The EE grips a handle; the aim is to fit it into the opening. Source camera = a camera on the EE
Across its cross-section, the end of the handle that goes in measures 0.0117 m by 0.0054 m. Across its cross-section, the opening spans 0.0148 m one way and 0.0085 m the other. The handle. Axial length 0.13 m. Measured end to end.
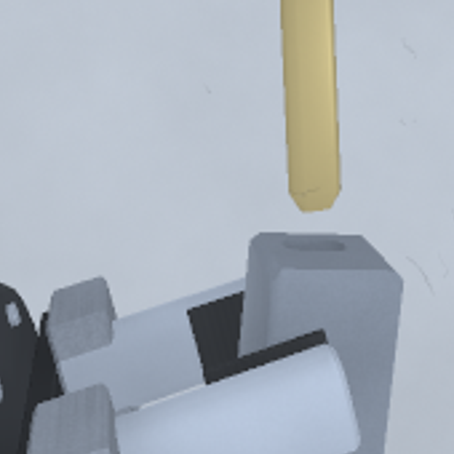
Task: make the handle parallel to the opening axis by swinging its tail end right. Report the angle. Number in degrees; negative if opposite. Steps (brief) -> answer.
Leading end at (315, 209)
30 mm back along its center line: (309, 70)
If it were straight, that would be at (330, 71)
The difference has a component of 20.4 px left
At about 4.7 px/mm, that's 20.4 / 4.7 = 4.3 mm
Its tail end leans asin(4.3 / 30) = 8° that way, so its leading end points right
So: 8
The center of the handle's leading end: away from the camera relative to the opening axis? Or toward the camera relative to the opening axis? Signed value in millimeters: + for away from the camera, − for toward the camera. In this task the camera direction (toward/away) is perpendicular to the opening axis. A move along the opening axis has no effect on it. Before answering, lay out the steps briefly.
Leading end at (315, 209), opening at (314, 245)
Gap along the axis ≈ 10.1 mm
Pushed straight in, it lands at (311, 254)
Its miss has a component of 10.2 px toward the camera
Scale that way ≈ 1.4 px/mm
Offset = 10.2 / 1.4 = 7.3 mm
So: -7.3
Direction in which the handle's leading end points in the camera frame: [0.04, 1.00, 0.08]
